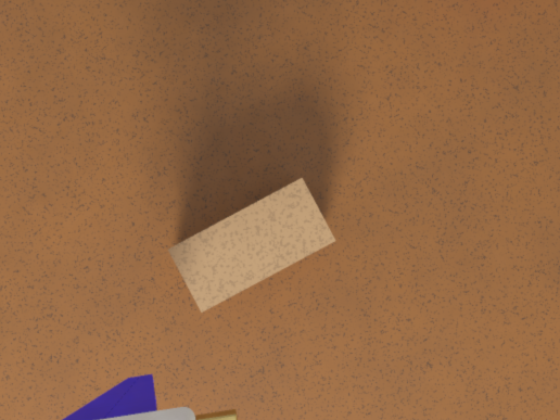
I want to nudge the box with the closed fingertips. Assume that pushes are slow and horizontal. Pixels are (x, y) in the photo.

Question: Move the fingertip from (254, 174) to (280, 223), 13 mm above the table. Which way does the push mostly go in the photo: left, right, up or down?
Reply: down

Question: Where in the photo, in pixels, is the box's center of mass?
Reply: (250, 243)

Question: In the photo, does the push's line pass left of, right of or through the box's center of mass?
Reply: Right of it

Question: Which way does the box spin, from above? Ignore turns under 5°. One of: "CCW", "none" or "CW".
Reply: CW
